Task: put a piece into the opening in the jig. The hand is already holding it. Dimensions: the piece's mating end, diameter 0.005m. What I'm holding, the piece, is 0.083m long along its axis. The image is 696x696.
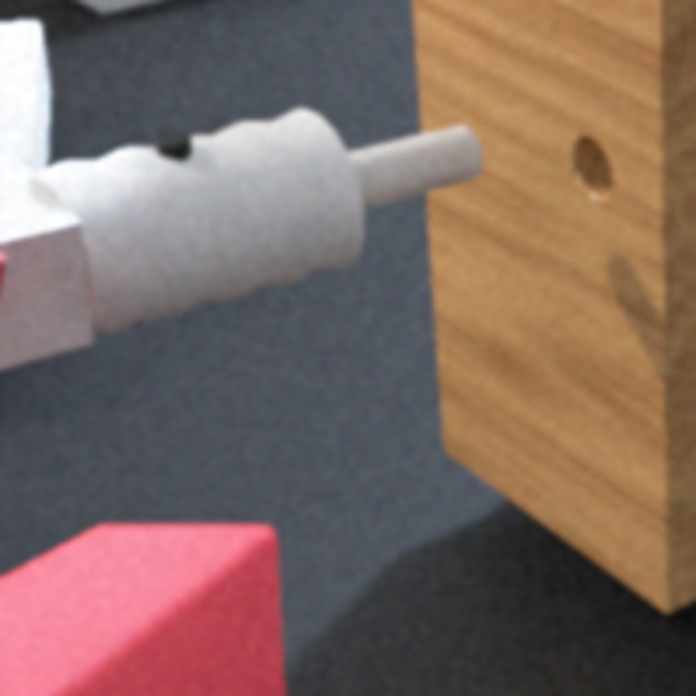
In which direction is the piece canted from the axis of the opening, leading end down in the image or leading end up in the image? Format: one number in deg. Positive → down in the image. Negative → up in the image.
2.9
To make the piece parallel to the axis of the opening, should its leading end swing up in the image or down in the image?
Up
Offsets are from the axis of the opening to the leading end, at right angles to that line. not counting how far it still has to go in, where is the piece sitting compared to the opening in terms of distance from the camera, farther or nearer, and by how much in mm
farther, 6 mm
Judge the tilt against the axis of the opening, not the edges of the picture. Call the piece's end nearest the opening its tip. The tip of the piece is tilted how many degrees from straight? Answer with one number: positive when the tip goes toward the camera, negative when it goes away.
-1.5°
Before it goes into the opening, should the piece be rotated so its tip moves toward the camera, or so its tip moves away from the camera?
It should be rotated so its tip moves toward the camera.
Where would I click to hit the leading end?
(468, 152)
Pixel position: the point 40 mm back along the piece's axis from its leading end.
(34, 262)
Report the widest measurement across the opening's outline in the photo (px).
63 px
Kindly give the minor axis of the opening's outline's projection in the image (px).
34 px
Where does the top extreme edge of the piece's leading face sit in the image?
(460, 125)
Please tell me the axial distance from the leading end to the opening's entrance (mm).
8 mm
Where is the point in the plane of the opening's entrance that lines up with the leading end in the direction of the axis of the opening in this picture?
(542, 129)
